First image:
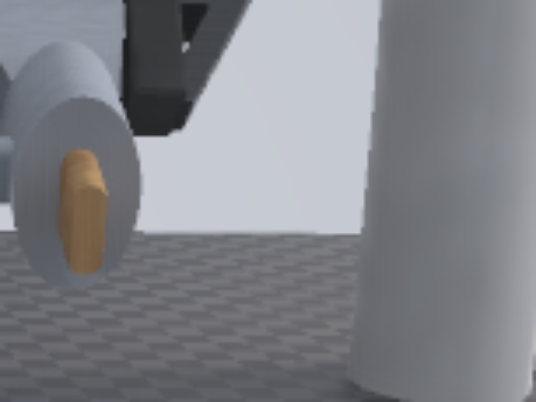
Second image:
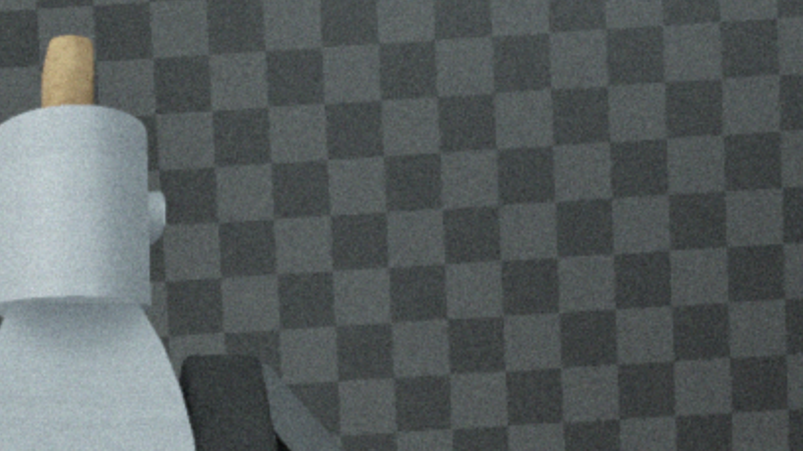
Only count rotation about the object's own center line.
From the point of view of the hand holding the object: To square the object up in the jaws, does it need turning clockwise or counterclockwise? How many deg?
counterclockwise, 4°
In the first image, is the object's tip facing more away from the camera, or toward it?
toward
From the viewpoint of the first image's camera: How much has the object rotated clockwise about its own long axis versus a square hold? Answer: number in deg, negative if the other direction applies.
-4
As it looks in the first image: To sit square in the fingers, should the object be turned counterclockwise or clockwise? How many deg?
clockwise, 4°
